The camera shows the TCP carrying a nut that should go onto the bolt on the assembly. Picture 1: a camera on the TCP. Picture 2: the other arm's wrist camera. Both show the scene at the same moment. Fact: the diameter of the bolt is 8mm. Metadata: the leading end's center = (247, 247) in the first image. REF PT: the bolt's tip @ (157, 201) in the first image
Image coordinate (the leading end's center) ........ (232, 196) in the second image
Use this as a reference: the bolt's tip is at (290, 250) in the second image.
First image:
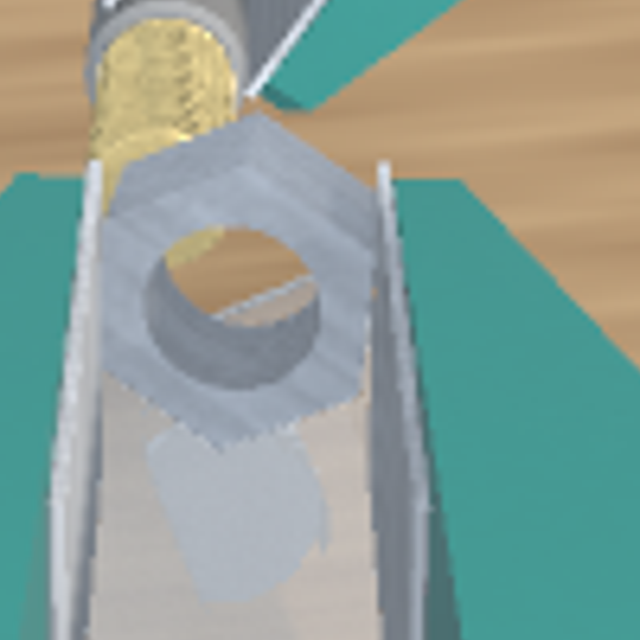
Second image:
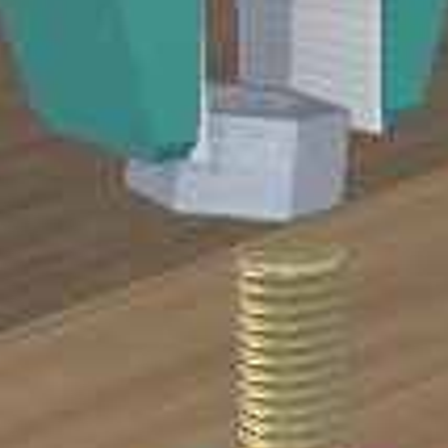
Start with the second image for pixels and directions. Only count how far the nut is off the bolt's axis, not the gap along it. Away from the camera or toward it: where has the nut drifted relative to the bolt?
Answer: Toward it

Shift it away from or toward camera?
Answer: Away

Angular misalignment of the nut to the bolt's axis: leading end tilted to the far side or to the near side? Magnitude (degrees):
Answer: 3° to the near side

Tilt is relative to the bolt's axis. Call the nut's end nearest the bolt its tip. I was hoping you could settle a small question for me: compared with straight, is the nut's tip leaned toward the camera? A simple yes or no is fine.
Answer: Yes

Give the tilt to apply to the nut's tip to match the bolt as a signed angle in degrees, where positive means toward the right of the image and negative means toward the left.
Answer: +6°
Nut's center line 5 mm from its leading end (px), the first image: (236, 291)
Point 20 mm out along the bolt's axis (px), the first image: (144, 395)
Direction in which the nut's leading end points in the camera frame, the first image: [0.10, -0.23, 0.97]
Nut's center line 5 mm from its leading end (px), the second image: (239, 125)
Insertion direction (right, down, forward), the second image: [0.00, 0.96, 0.30]
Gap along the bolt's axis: 5 mm
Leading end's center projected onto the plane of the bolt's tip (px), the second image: (233, 260)
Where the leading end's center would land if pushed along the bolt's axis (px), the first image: (246, 207)
